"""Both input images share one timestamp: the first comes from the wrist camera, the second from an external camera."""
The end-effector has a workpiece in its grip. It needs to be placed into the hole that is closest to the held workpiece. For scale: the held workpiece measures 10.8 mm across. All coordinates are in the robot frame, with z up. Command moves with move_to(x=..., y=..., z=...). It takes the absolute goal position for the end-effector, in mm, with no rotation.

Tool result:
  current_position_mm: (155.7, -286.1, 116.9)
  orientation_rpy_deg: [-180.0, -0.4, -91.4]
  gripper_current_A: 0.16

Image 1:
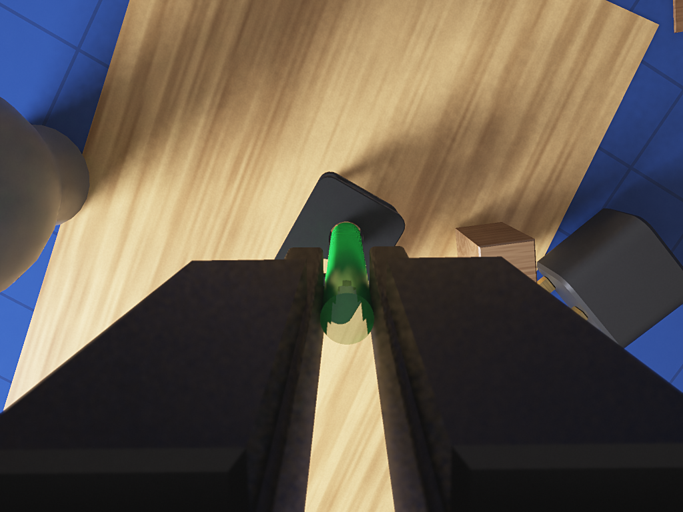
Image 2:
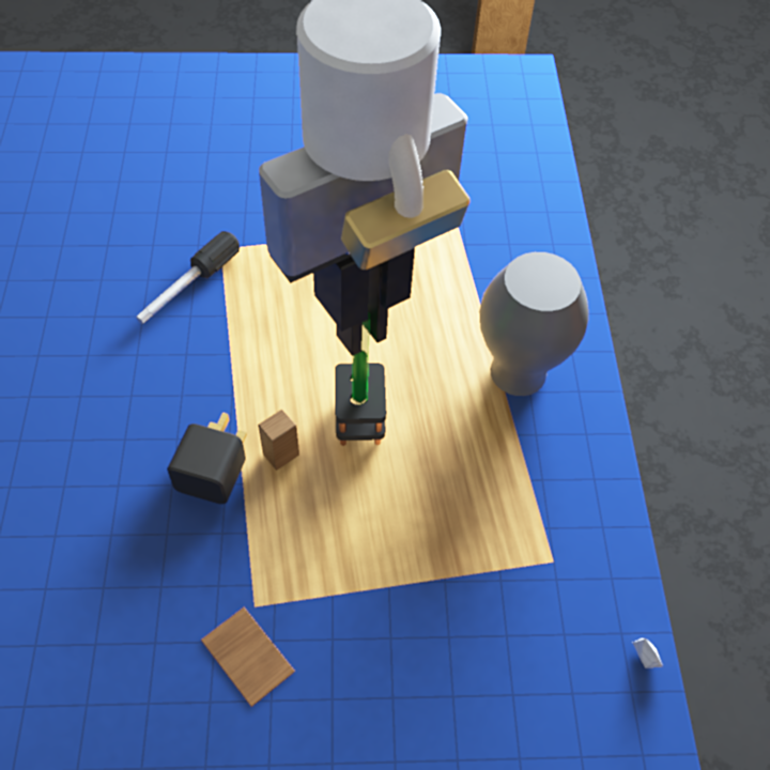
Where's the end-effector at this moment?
(155.7, -286.1, 116.9)
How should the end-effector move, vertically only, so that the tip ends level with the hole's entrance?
move_to(x=155.7, y=-286.1, z=116.7)
